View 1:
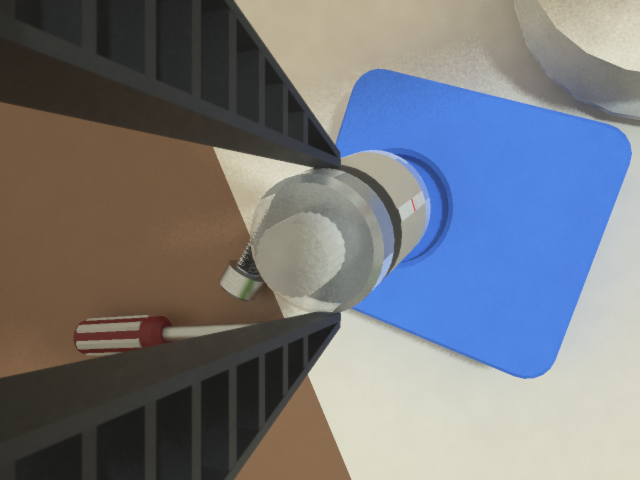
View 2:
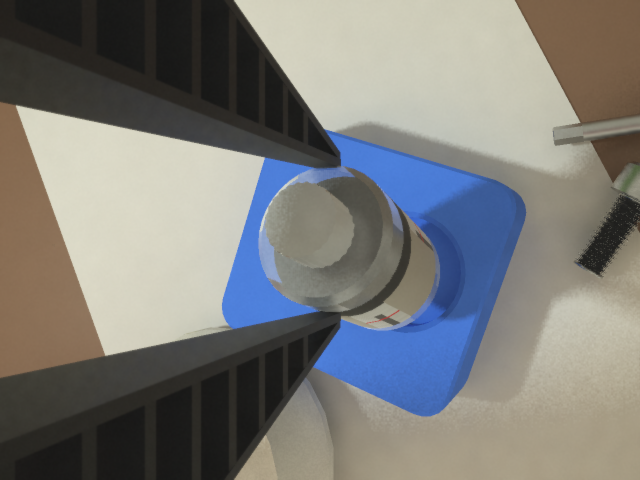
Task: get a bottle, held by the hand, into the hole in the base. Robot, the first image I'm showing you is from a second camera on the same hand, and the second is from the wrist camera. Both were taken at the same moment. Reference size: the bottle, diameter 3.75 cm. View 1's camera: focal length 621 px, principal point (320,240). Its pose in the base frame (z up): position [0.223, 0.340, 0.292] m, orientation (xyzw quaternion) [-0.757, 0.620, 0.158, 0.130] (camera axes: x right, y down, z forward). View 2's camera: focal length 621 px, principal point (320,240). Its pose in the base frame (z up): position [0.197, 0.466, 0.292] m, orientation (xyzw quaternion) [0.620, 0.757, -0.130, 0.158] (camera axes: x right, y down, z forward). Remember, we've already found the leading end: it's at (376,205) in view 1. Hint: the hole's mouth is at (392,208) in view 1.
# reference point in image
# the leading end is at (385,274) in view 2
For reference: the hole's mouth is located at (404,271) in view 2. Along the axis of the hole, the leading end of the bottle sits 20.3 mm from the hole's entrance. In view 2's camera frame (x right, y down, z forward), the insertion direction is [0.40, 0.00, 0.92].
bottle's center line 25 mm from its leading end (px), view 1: (351,221)
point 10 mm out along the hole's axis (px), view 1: (384,207)
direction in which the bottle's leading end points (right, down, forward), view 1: [0.38, -0.24, 0.89]
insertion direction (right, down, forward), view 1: [0.40, 0.00, 0.92]
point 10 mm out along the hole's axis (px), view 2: (396,273)
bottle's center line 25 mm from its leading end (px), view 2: (360,258)
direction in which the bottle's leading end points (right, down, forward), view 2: [0.39, 0.24, 0.89]
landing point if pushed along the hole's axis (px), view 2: (402,271)
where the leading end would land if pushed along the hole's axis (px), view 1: (394,208)
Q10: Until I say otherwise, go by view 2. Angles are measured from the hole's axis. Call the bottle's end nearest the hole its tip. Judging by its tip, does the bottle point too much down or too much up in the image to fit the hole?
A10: down
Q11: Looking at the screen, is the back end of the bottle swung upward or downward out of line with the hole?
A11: upward
